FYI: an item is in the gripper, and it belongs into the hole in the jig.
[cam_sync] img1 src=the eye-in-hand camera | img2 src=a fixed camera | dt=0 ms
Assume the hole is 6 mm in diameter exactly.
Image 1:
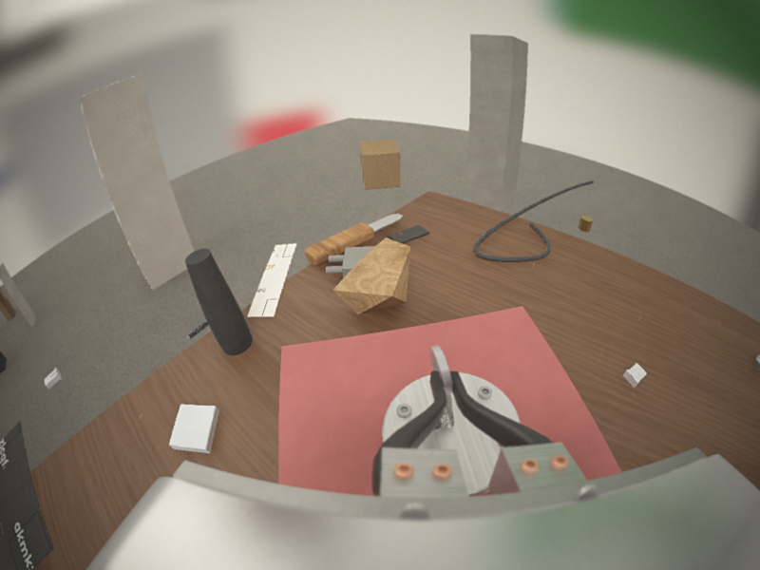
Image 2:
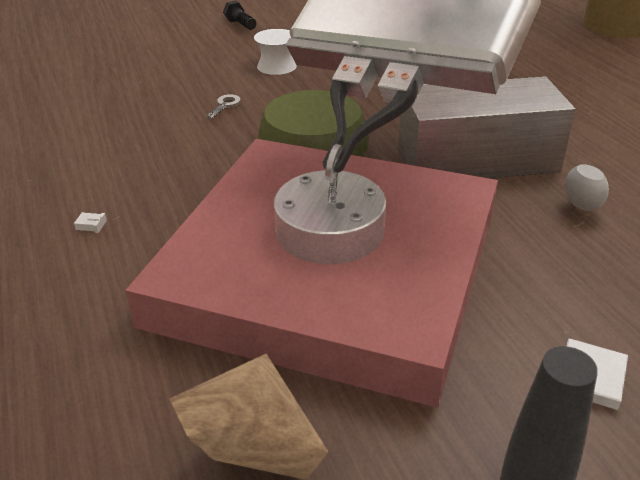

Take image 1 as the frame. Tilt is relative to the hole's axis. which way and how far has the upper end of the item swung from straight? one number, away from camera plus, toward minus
+11°
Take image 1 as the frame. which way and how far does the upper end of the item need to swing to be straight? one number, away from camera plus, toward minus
-11°
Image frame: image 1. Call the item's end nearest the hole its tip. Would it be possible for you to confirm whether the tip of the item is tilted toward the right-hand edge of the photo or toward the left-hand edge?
It is tilted toward the right-hand edge.
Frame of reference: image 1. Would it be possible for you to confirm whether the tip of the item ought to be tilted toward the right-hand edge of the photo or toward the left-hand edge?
It ought to be tilted toward the left-hand edge.
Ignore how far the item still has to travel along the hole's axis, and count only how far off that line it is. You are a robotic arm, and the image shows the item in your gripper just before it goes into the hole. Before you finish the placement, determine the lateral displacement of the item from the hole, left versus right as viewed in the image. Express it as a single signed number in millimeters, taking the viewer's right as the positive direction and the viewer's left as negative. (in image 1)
+6 mm
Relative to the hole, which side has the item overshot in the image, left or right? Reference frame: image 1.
Right
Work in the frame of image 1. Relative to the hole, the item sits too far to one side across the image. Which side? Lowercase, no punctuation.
right
